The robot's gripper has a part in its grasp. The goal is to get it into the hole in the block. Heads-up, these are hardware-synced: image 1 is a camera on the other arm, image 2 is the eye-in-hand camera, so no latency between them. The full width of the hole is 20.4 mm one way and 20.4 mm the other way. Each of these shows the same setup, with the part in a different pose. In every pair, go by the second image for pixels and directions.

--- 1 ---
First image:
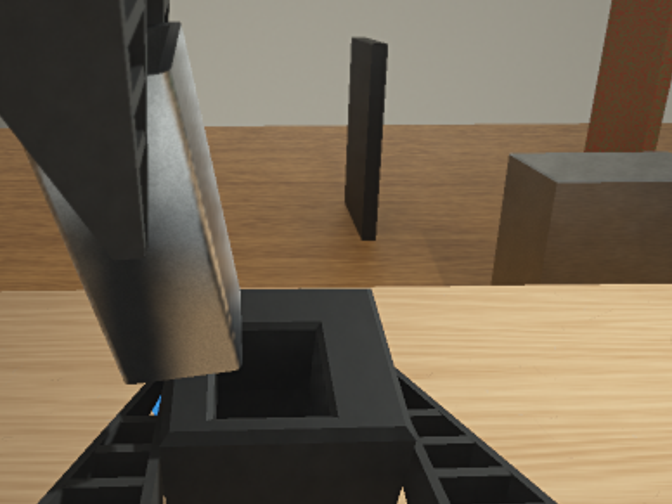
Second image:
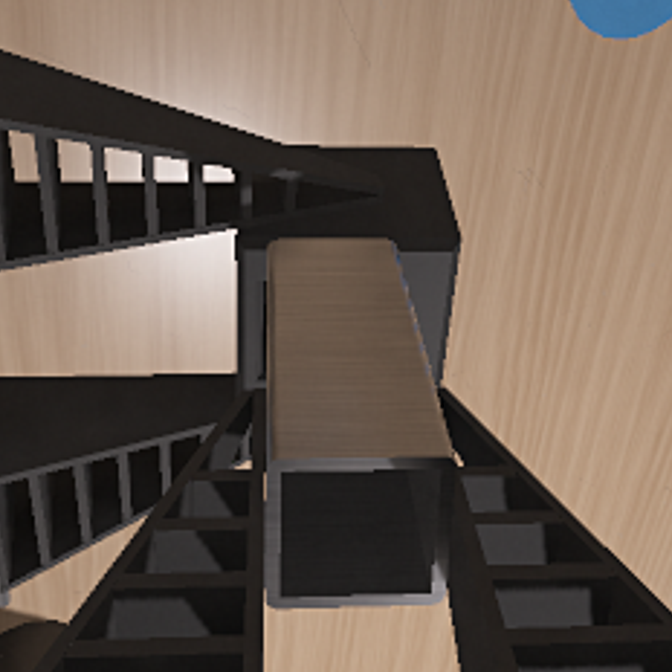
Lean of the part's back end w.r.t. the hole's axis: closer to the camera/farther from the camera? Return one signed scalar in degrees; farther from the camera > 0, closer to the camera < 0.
-10
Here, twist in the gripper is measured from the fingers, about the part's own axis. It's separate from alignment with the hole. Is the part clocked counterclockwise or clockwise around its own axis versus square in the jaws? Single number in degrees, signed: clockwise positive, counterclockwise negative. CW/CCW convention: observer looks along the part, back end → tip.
0
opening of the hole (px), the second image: (321, 332)

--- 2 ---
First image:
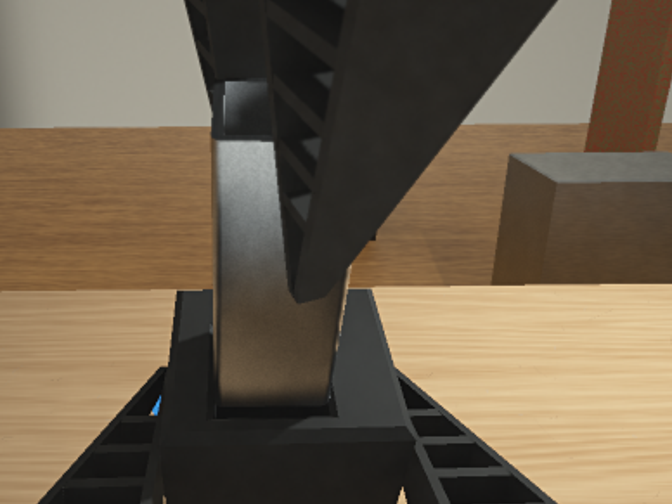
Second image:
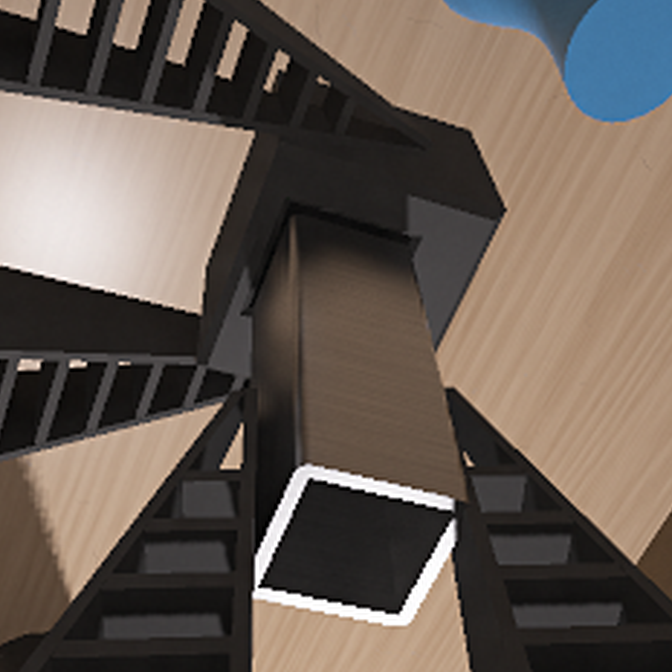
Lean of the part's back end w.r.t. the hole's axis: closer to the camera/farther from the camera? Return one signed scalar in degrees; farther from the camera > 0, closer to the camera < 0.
0
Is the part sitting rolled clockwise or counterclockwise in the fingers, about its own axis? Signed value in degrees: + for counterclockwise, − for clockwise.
-18
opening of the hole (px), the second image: (330, 276)

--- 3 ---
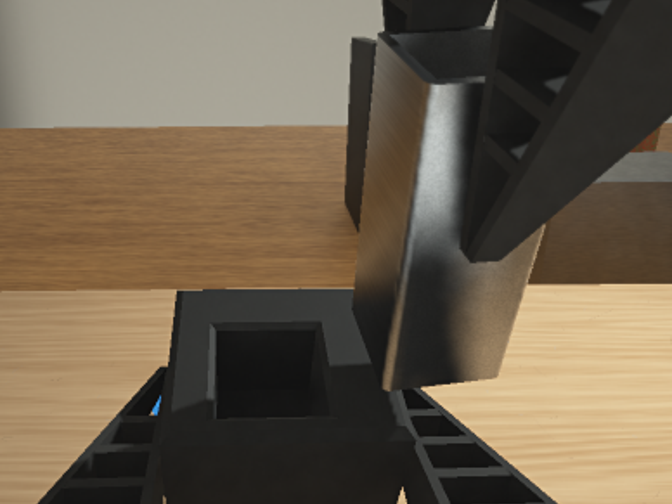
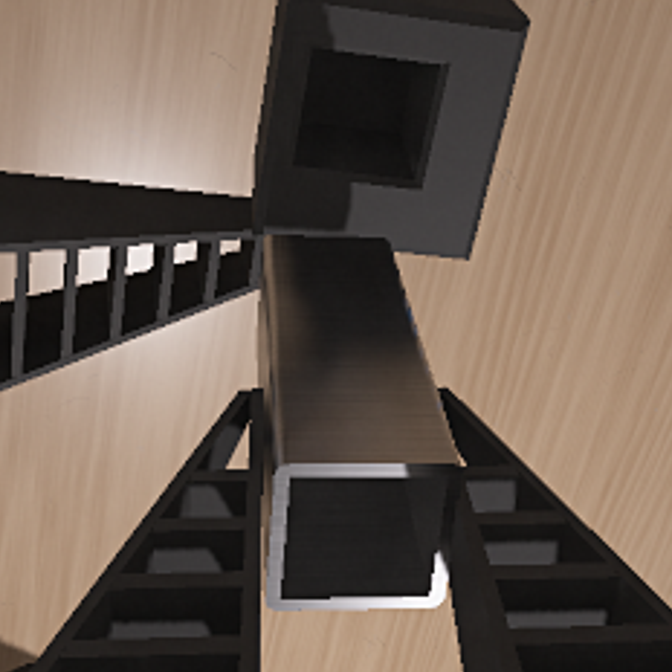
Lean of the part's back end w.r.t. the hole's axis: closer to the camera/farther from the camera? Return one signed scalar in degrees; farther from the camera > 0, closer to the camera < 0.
-2
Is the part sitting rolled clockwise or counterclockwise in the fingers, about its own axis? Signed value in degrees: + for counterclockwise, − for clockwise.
-3
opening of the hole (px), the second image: (366, 118)

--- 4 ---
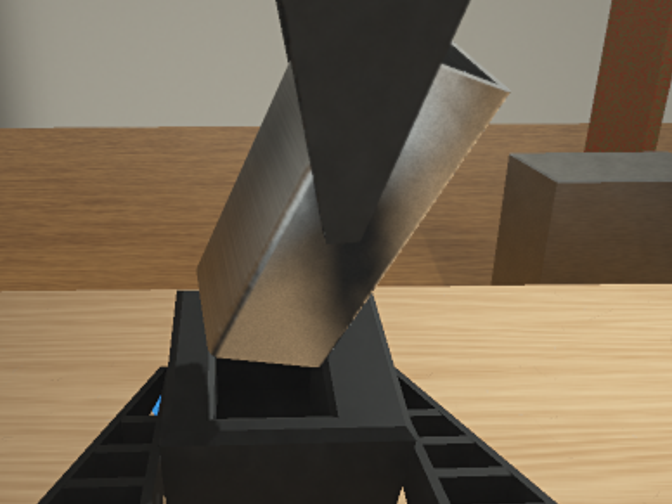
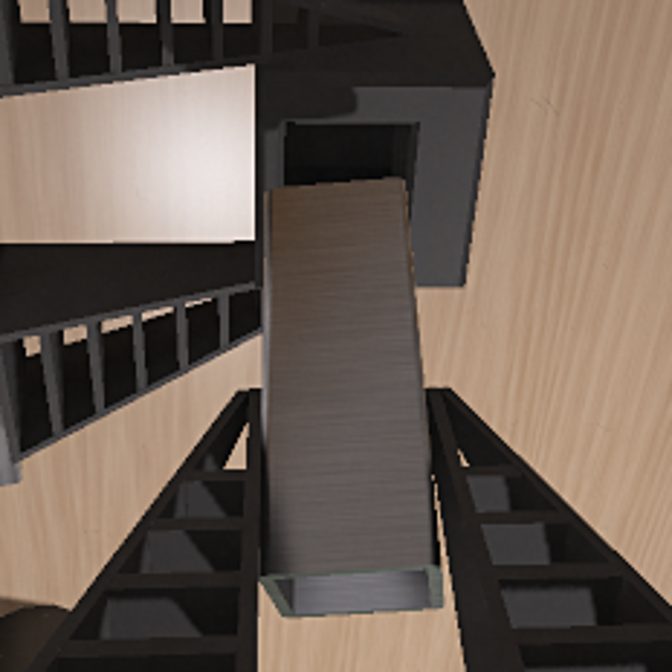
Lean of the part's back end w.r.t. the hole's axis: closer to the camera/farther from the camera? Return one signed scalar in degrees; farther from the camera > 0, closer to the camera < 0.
20
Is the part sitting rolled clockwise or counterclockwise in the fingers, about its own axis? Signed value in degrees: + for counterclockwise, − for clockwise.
9
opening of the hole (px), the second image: (345, 180)
